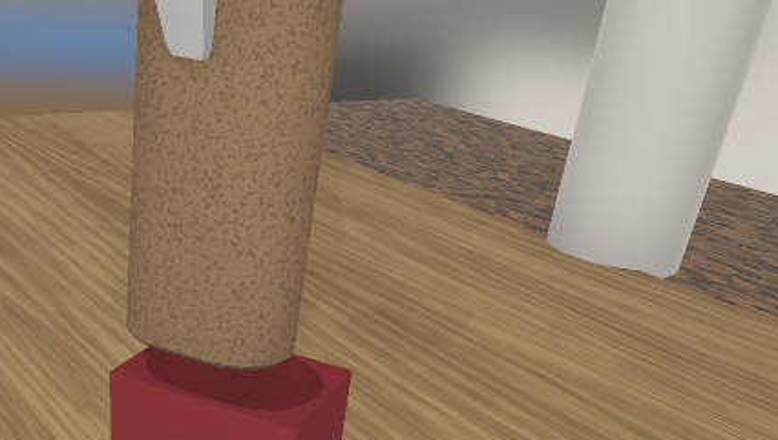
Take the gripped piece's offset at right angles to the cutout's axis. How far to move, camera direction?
10.6 mm toward the camera.
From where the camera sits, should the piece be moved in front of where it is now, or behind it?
in front
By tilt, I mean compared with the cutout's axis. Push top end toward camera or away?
toward
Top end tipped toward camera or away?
away
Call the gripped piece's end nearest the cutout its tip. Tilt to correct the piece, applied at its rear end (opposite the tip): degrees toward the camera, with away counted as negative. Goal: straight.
4°
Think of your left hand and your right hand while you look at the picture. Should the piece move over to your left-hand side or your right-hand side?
It should move over to the right-hand side.
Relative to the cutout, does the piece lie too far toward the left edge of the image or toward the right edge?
It lies too far toward the left edge.
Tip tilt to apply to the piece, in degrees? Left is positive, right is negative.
-2°
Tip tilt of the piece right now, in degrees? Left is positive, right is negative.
+2°
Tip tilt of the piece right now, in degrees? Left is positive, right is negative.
+2°
